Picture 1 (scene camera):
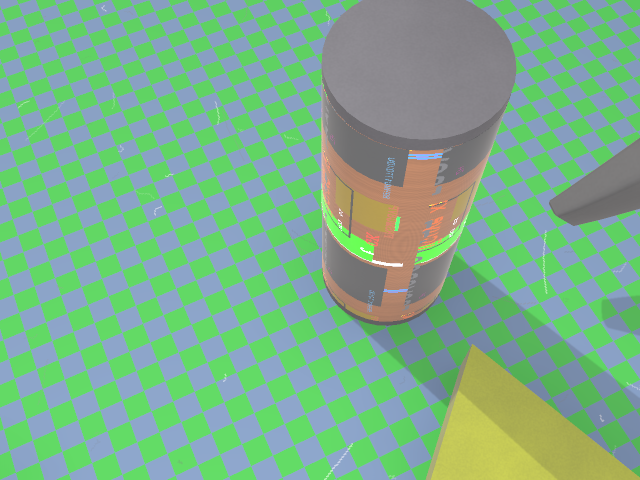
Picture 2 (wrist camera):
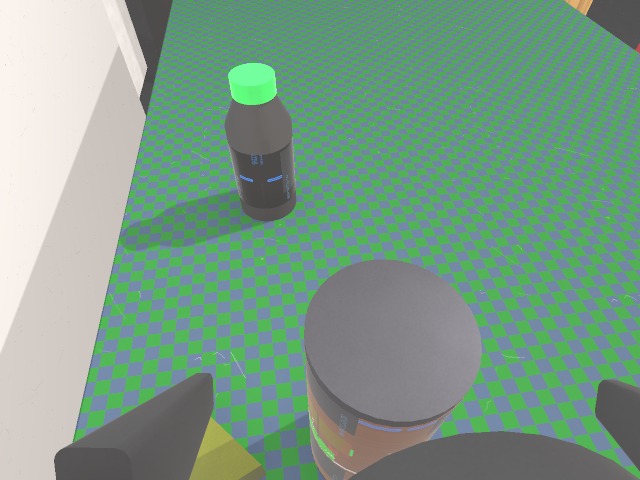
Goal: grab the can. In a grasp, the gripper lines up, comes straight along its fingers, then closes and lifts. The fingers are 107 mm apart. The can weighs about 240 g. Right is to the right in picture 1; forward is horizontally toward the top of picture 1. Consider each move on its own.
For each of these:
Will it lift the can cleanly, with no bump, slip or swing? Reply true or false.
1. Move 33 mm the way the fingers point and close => true
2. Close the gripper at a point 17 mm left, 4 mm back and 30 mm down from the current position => true
